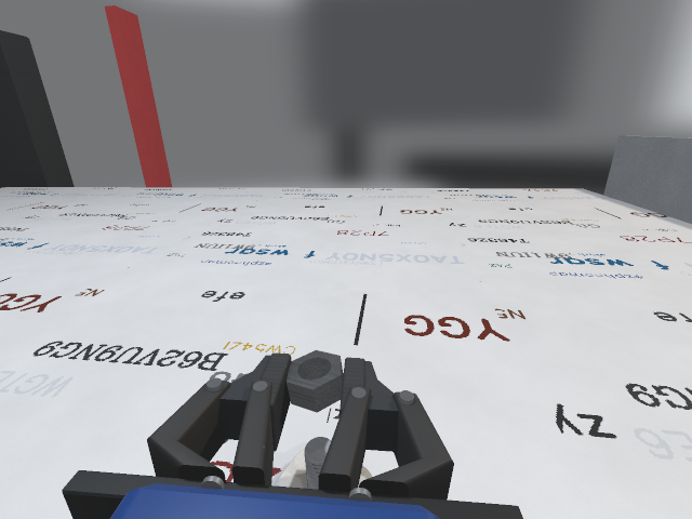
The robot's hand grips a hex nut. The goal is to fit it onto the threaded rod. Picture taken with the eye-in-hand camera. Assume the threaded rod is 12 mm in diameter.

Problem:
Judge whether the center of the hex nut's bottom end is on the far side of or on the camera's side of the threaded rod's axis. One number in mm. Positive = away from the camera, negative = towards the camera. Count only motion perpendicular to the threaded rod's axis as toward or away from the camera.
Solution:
5.7
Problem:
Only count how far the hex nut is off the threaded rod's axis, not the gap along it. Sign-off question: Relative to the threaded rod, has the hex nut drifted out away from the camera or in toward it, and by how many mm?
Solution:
Out away from the camera, 5.7 mm
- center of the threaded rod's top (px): [319, 448]
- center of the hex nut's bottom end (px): [318, 390]
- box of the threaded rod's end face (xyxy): [304, 436, 334, 462]
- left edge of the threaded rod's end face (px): [304, 450]
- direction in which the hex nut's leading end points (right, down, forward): [0.12, 0.93, 0.35]
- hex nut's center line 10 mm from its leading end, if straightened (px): [317, 368]
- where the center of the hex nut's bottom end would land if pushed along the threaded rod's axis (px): [321, 435]
